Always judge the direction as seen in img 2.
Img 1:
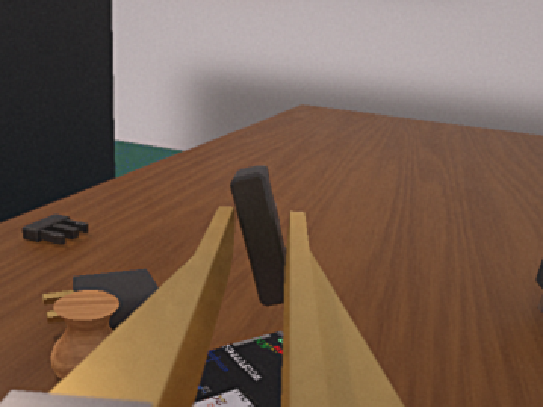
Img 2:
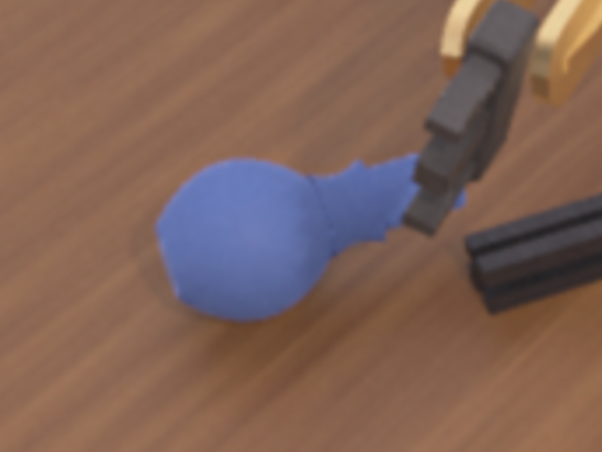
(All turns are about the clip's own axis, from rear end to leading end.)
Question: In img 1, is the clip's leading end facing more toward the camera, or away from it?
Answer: Away
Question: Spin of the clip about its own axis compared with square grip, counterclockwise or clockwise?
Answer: Clockwise
